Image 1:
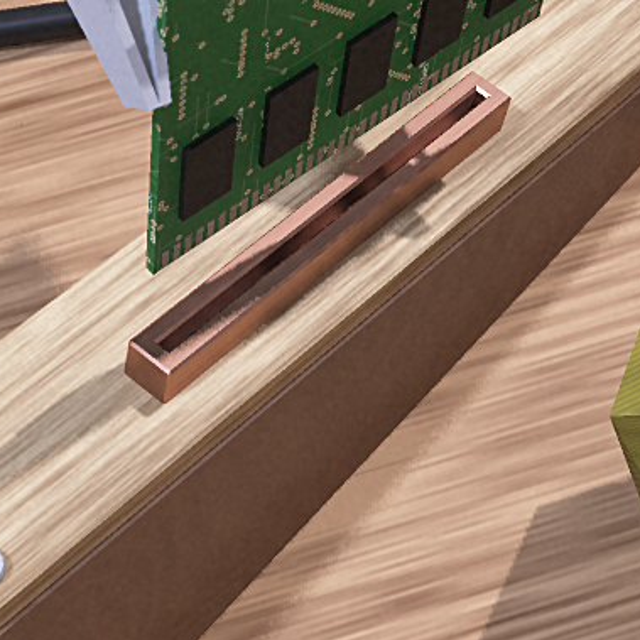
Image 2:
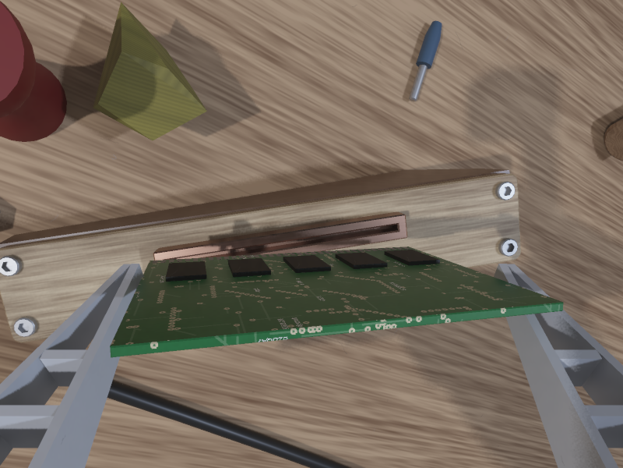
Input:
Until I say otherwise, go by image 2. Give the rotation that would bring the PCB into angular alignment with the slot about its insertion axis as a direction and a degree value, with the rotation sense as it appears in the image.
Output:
anticlockwise 8 deg
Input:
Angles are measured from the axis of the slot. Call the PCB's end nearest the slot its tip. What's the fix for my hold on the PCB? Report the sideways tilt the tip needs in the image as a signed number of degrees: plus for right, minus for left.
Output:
7°
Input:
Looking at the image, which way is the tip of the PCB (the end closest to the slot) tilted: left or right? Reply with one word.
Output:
left
